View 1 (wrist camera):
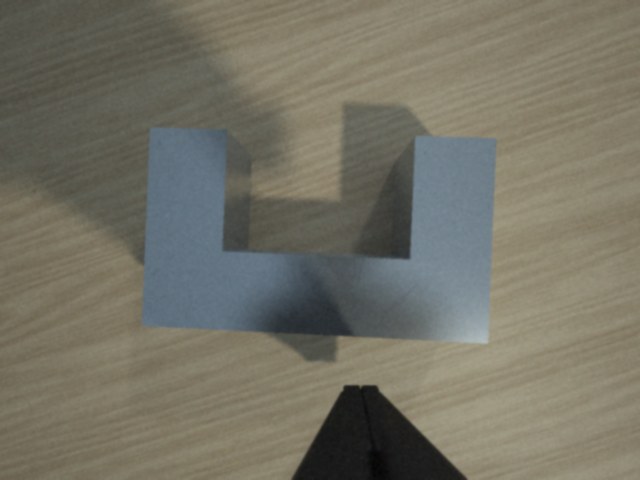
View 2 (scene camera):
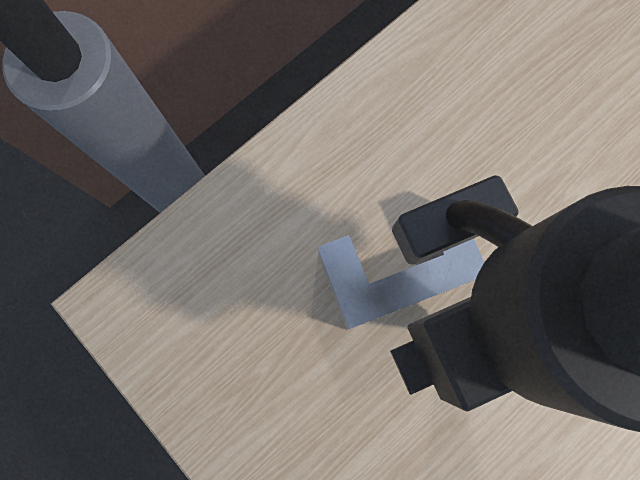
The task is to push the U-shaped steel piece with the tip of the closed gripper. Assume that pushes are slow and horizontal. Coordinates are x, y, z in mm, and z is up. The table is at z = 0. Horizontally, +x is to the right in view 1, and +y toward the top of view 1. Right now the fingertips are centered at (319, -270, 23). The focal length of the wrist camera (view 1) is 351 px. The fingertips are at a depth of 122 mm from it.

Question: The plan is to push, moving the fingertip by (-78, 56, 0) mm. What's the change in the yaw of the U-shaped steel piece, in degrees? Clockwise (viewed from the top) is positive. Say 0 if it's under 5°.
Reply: 20

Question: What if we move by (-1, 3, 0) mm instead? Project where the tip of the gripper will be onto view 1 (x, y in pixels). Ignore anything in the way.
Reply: (357, 395)

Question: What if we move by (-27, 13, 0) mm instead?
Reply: (282, 366)

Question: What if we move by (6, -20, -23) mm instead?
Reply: (370, 427)

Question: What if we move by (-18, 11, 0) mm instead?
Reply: (309, 371)
